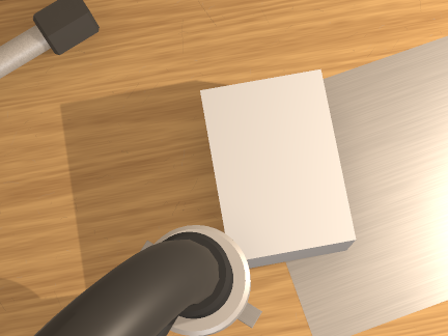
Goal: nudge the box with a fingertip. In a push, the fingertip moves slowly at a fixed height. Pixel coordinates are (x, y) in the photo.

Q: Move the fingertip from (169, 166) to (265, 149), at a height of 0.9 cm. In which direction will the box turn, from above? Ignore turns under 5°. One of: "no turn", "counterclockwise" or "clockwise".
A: clockwise
